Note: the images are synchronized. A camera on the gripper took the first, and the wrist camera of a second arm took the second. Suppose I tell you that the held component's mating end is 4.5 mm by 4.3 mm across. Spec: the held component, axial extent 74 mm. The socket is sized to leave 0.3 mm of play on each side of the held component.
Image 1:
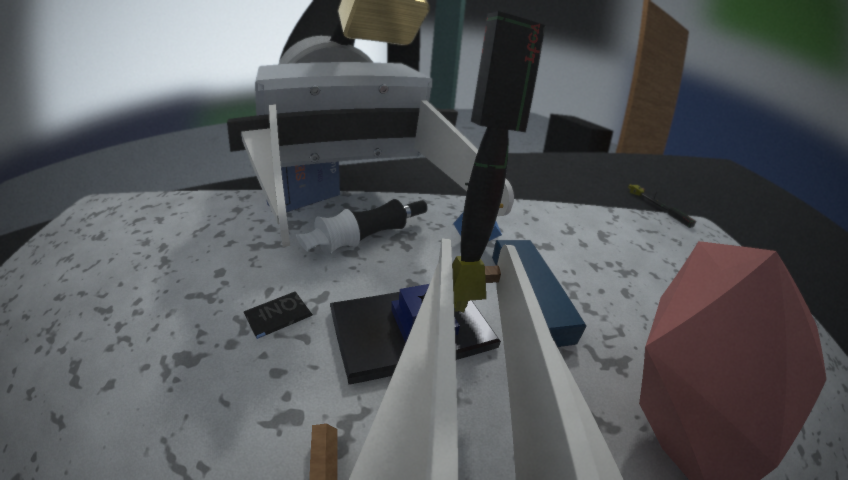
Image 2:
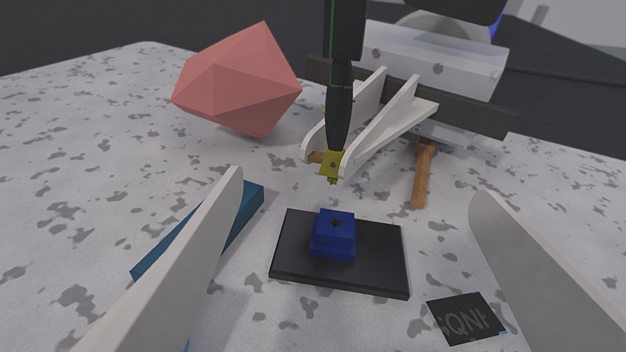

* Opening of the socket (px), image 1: [426, 298]
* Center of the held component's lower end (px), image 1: [459, 308]
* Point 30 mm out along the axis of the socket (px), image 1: [435, 214]
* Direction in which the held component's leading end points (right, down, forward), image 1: [-0.13, 0.87, 0.47]
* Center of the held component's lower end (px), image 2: [332, 182]
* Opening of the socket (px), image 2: [336, 222]
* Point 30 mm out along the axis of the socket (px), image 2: [348, 159]
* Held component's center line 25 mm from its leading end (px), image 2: [336, 129]
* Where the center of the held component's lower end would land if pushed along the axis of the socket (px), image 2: [330, 196]
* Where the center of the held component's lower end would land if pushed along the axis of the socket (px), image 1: [455, 327]
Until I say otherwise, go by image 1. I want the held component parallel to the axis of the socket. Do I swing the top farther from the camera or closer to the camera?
Closer
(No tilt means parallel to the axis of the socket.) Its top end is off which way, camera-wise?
Away from the camera.
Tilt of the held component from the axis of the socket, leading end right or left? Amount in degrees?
2° left
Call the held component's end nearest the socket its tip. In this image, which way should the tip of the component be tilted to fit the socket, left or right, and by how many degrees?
Right, 2 degrees
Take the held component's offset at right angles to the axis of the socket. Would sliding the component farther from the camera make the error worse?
No
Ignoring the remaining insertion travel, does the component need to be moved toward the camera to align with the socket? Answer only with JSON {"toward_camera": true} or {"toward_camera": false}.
{"toward_camera": false}
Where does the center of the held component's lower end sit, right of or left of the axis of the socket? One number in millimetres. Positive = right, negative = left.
10
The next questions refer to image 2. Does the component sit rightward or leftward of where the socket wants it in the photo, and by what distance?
Leftward, 4 mm
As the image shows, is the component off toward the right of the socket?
No
